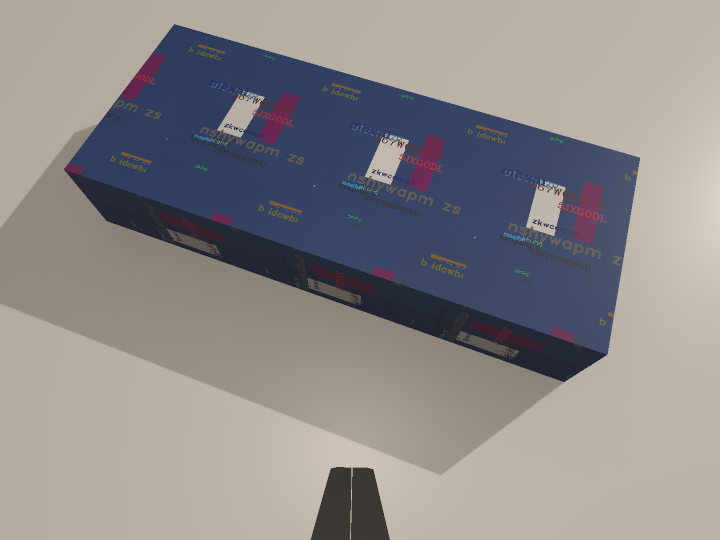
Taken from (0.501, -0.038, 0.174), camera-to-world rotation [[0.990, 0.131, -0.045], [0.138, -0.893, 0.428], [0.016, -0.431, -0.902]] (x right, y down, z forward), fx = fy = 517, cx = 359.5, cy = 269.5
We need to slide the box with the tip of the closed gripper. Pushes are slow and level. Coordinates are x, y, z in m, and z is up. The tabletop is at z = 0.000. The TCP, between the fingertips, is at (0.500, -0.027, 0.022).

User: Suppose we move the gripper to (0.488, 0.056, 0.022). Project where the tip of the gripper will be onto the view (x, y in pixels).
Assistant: (352, 211)

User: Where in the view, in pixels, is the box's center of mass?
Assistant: (356, 191)

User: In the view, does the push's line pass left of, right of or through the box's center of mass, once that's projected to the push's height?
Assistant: Through it

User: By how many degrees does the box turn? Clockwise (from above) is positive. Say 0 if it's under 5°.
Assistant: 0
